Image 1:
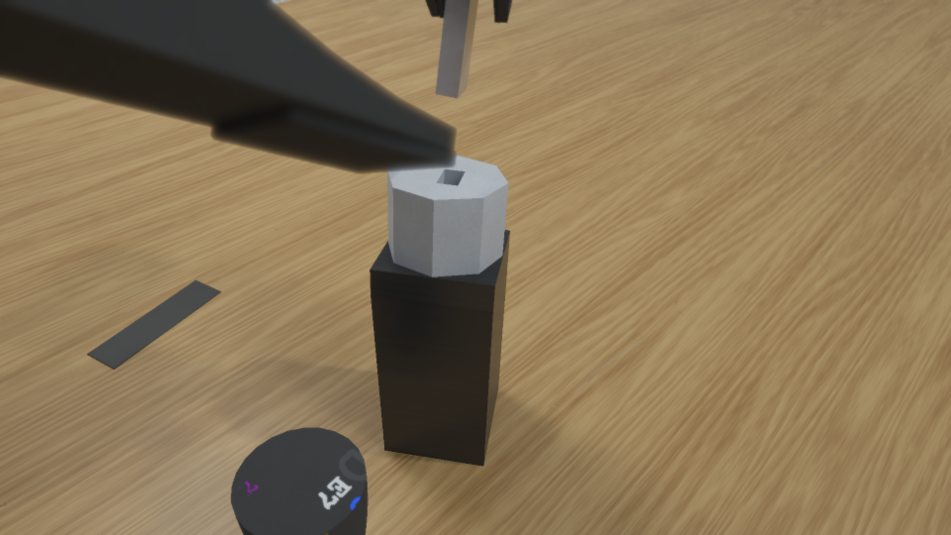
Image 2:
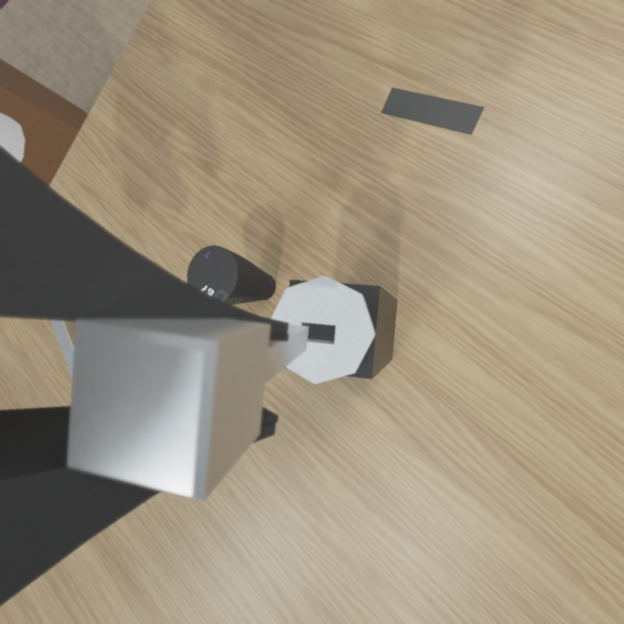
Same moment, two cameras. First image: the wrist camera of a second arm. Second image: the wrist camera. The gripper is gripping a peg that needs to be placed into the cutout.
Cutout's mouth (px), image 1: (451, 177)
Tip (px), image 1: (451, 91)
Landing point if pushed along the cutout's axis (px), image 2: (306, 331)
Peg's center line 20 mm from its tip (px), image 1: (459, 21)
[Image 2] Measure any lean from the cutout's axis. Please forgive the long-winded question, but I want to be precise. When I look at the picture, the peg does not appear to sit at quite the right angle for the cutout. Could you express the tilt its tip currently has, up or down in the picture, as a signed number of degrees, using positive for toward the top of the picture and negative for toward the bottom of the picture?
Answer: +5°
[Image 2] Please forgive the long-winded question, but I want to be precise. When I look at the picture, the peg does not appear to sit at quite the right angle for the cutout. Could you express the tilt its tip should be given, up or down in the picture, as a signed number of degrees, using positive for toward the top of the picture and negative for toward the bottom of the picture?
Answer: -5°
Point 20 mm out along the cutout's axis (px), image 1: (453, 116)
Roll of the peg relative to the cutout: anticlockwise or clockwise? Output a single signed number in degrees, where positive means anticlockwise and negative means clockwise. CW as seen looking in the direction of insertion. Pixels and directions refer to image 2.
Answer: -2
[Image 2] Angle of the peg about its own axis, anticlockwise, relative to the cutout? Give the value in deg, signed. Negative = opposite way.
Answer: -2
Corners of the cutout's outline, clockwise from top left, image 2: (301, 322), (335, 325), (334, 344), (299, 340)
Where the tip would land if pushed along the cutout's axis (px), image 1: (448, 181)
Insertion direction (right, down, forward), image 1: [-0.06, 0.87, 0.49]
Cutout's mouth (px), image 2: (317, 333)
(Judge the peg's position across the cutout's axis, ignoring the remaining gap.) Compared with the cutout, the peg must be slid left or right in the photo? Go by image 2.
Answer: Right
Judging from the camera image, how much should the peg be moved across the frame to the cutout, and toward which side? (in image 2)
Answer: 4.2 mm toward the right
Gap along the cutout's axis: 29.0 mm
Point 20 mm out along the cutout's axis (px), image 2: (306, 335)
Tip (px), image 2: (286, 335)
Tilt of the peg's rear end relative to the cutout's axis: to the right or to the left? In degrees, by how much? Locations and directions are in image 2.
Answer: 0 degrees
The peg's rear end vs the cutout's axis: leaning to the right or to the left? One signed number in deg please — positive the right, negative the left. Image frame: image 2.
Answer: 0
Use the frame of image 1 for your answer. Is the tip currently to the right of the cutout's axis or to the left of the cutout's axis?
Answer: Left
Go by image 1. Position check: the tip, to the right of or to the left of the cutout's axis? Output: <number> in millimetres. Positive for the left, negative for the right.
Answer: 0.9
